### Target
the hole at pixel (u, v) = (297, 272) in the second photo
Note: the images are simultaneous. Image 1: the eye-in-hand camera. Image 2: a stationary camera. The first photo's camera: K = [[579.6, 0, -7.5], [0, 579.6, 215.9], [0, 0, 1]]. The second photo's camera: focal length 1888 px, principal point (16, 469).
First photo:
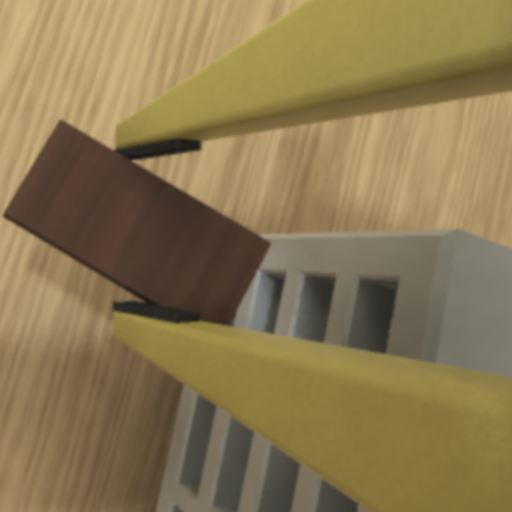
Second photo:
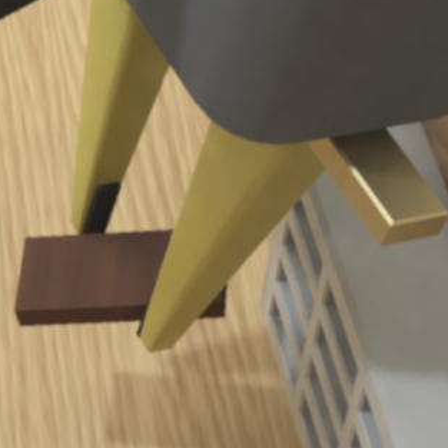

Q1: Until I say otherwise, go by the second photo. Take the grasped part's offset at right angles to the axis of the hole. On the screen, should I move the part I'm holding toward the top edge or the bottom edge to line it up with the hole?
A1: bottom

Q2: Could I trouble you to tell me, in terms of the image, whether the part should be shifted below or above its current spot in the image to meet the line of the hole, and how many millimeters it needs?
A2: Below, 2.1 mm

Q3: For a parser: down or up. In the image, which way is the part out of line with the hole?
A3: up

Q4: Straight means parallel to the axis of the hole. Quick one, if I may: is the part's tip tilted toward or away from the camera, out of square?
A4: Toward

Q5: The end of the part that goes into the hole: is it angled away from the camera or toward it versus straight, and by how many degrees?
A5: Toward the camera, 20°

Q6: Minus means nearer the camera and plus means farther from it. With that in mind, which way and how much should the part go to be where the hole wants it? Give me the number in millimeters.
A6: -4.1 mm

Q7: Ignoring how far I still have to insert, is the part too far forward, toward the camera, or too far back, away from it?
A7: It's too far back.

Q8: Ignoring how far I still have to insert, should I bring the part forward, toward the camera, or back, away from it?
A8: I should bring it forward.

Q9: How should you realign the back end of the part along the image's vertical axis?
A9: Tilt it down

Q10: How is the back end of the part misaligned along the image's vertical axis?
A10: Tilted up

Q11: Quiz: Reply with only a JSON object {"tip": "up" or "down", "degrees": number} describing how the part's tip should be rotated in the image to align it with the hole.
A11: {"tip": "up", "degrees": 4}
